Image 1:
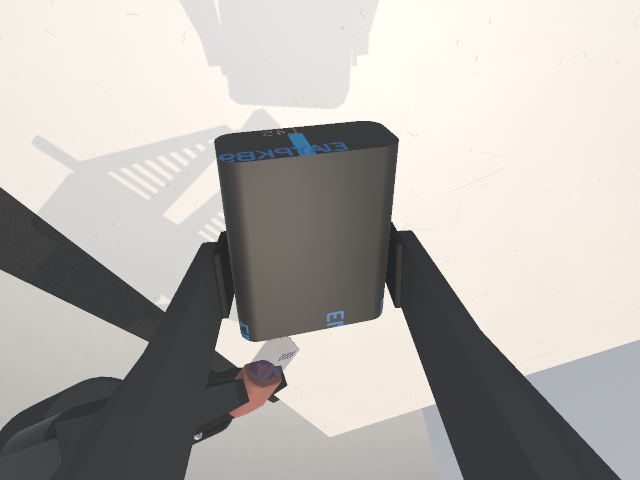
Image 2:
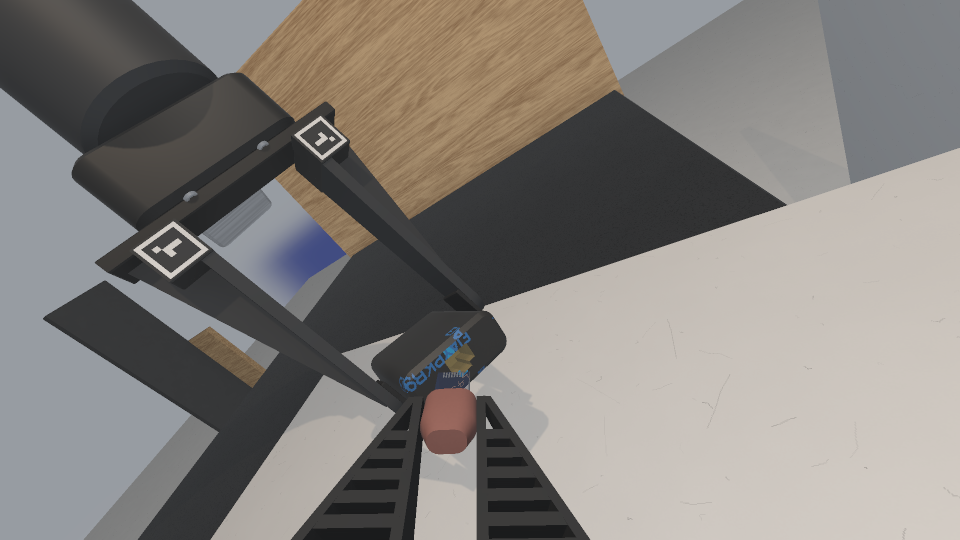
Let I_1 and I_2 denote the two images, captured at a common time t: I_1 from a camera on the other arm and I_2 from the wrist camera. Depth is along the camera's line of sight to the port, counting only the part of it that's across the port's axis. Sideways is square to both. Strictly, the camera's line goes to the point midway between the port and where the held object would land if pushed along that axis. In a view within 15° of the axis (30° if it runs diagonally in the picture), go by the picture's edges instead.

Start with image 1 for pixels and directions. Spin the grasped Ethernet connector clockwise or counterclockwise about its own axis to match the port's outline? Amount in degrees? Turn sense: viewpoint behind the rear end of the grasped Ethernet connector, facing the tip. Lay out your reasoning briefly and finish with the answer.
Across its tip, its midline runs from [277, 335] to [291, 354]
Matched to the port, that would run from [282, 336] to [286, 354]
So it's rolled about 29° clockwise
Final answer: Counterclockwise, 29°

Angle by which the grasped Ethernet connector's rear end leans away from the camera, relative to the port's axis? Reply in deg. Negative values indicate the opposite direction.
-6

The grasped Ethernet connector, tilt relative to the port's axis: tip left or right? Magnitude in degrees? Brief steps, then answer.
Tip at [284, 344]
20 mm back along its center line: [256, 382]
If it were straight, that would be at [286, 382]
The difference has a component of 29.7 px left
At about 2.69 px/mm, that's 29.7 / 2.69 = 11.0 mm
Its rear end leans asin(11.0 / 20) = 33° that way, so its tip points right
Final answer: Right, 33°

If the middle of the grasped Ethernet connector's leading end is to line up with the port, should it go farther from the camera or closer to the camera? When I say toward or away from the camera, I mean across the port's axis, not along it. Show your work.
Image 1: tip at [284, 344], port at [310, 316]
Image 2: tip at [454, 379], port at [460, 358]
Let g be the gap along the axis, d the offset away from image 1's camera, and s the offset to the right in image 1
s ≈ -9.6 mm
In image 1 it looks 9.7 mm out along the axis: 0.73 g - 0.68 d - 0.03 s = 9.7
In image 2 it looks -0.2 mm out along the axis: 0.44 g + 0.81 d + 0.39 s = -0.2
Solving: g = 11.3 mm, d = -1.7 mm
Final answer: Farther

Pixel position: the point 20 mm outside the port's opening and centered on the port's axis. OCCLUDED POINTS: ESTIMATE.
[311, 356]

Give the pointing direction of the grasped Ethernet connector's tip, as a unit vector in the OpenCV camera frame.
[0.54, -0.77, -0.34]

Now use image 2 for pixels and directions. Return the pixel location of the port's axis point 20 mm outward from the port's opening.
[483, 364]

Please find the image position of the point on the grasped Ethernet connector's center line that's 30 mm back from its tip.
[447, 432]

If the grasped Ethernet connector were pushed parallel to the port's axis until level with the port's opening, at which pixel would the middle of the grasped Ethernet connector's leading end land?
[442, 375]

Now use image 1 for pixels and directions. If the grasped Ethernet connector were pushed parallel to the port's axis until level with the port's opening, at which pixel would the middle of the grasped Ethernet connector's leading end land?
[282, 321]

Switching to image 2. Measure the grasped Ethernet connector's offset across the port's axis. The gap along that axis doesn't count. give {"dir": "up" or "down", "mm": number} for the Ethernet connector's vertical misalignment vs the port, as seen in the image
{"dir": "down", "mm": 8.2}

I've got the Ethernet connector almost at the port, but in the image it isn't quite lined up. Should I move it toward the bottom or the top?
top
